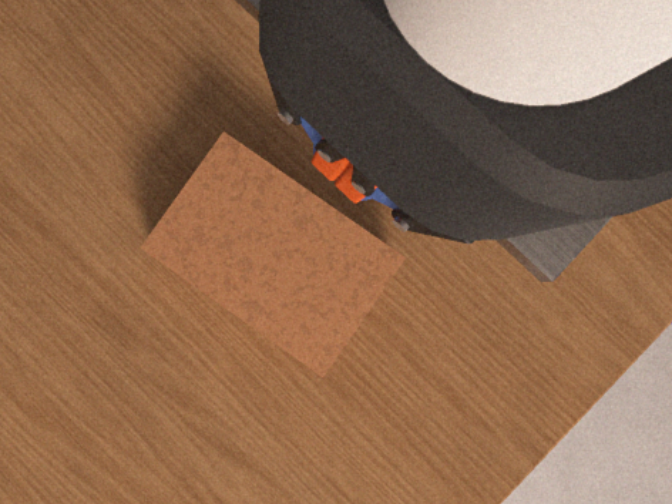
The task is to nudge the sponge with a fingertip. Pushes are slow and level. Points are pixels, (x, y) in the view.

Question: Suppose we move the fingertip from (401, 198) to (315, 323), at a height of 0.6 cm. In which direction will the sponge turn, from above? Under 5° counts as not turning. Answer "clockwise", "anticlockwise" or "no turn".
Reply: clockwise
